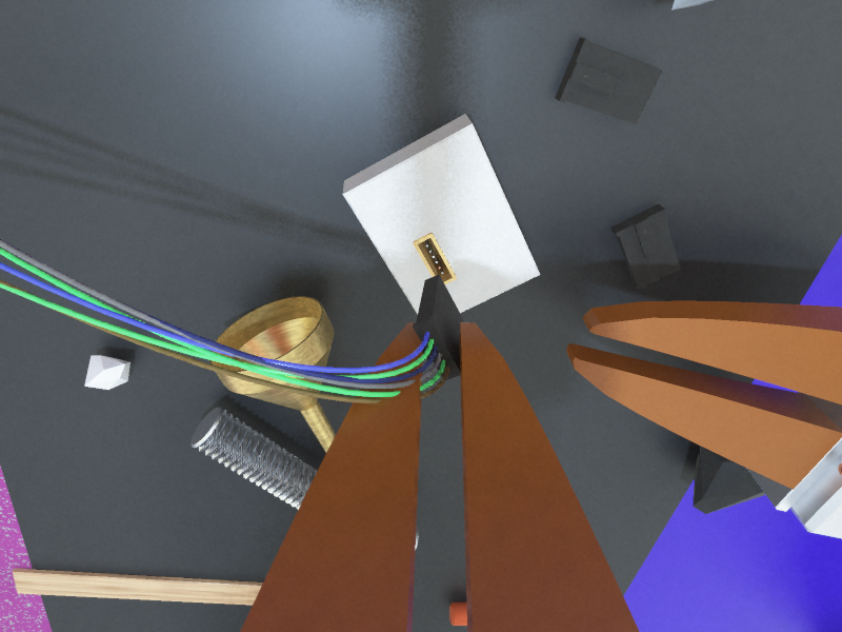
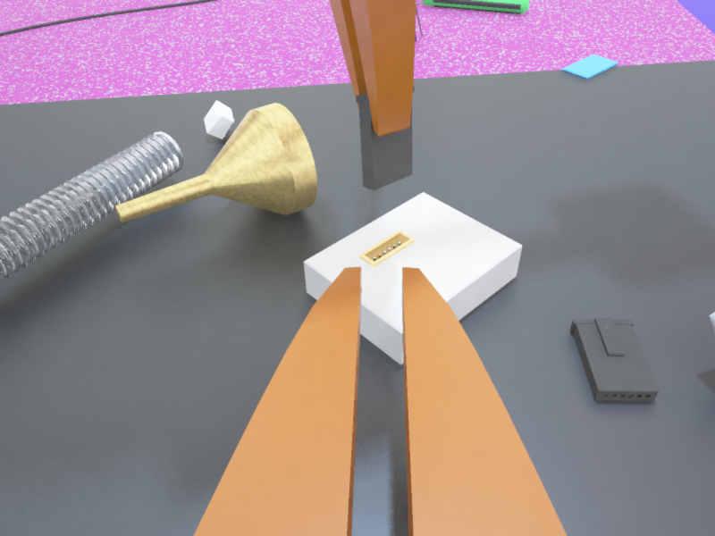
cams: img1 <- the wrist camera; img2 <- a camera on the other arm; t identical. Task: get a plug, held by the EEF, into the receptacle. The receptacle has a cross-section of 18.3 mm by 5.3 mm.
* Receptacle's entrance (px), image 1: [435, 261]
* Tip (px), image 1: [444, 299]
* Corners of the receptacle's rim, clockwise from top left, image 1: [417, 244], [430, 237], [452, 277], [440, 284]
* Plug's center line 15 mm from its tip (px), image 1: [441, 324]
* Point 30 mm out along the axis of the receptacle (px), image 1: [445, 303]
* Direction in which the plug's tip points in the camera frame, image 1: [0.10, -0.52, 0.85]
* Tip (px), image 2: [388, 180]
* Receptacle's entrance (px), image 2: [387, 246]
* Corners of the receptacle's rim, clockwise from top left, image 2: [363, 254], [399, 232], [410, 239], [374, 261]
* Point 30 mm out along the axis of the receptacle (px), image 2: [388, 175]
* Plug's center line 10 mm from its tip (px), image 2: [387, 151]
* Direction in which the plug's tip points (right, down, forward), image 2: [0.05, 0.86, 0.50]
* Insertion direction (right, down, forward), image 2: [0.02, 0.76, 0.65]
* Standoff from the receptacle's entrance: 27.8 mm
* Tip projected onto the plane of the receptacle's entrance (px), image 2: [387, 246]
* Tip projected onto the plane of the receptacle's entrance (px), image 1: [435, 261]

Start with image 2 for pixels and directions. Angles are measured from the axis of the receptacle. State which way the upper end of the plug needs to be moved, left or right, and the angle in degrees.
Right, 2 degrees

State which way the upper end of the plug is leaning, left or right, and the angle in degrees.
Left, 2 degrees

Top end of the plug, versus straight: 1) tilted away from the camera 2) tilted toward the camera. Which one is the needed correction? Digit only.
2

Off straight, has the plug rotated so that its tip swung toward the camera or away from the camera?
Toward the camera

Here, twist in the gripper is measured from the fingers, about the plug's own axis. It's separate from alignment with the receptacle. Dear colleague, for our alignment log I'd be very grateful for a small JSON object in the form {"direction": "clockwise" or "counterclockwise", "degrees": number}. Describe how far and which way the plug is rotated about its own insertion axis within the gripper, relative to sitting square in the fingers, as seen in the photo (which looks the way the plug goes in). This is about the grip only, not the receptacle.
{"direction": "counterclockwise", "degrees": 26}

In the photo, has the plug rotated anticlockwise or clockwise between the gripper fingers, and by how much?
It has rotated 26° anticlockwise between the fingers.

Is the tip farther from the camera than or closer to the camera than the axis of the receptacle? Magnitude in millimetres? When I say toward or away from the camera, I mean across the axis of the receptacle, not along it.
0.1 mm closer

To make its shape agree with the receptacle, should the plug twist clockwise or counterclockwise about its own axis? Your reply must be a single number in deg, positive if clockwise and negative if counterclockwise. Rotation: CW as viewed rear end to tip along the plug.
0

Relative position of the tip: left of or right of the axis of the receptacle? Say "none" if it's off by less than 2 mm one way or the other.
none

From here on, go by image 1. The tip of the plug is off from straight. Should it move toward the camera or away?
toward

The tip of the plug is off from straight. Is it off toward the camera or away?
away
